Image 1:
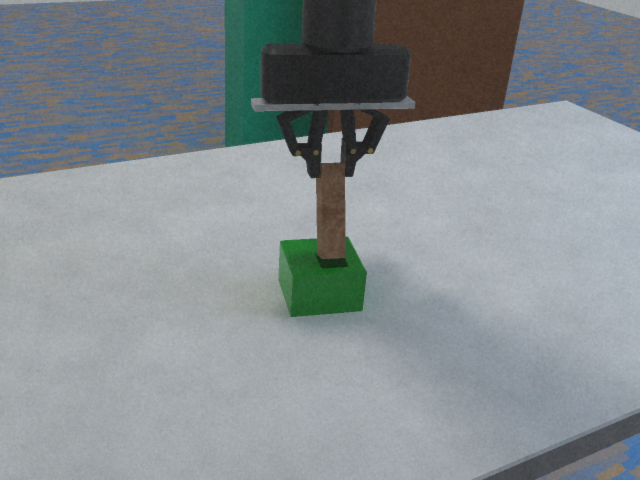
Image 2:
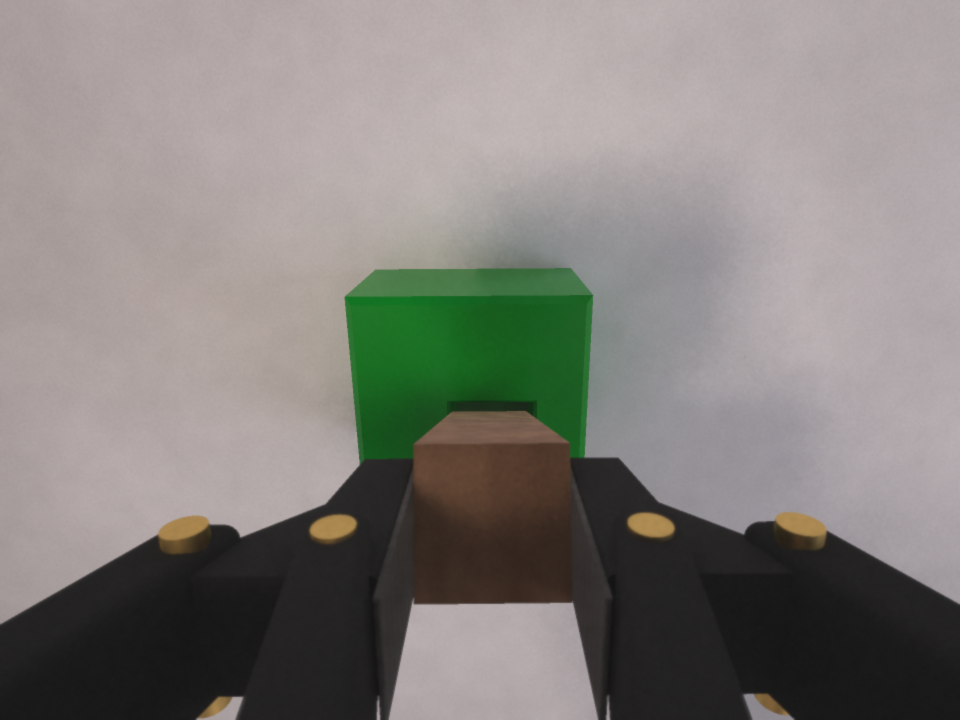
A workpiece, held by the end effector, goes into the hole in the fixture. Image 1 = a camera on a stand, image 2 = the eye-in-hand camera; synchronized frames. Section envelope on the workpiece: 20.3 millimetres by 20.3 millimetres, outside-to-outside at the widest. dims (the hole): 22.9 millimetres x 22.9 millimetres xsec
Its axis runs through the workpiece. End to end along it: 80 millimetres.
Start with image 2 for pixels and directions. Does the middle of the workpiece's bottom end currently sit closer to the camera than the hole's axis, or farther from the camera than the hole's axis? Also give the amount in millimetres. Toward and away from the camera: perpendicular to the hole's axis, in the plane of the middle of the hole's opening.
farther, 0.2 mm
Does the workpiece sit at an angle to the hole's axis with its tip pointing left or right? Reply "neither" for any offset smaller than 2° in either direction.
neither
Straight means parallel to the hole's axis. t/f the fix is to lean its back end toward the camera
false
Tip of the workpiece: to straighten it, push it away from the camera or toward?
Toward
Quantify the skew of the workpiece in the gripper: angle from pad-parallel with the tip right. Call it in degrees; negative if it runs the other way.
-1
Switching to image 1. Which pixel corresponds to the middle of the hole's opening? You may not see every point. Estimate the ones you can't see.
[331, 260]
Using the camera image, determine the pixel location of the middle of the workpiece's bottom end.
[331, 256]
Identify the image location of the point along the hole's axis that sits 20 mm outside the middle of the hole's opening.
[333, 240]
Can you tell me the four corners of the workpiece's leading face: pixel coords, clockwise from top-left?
[317, 255], [339, 254], [345, 257], [322, 259]
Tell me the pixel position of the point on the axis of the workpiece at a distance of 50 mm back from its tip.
[330, 199]
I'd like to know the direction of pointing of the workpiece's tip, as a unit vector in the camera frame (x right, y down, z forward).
[0.01, 0.99, 0.15]
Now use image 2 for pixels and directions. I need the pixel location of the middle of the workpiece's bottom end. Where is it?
[489, 448]
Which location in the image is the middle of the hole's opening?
[492, 441]
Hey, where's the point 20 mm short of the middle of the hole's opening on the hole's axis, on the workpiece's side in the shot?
[492, 479]
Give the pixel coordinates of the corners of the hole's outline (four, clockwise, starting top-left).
[450, 403], [533, 403], [532, 476], [452, 477]
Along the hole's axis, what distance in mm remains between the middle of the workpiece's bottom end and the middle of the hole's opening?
4.0 mm
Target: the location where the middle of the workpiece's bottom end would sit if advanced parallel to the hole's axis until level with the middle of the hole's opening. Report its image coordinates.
[489, 441]
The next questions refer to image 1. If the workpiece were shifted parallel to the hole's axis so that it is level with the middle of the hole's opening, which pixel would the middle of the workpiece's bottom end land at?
[331, 260]
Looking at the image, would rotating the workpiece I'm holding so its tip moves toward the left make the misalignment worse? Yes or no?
No
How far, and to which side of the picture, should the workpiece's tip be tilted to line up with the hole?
5° to the left
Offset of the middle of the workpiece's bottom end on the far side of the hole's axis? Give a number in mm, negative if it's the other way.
-0.4
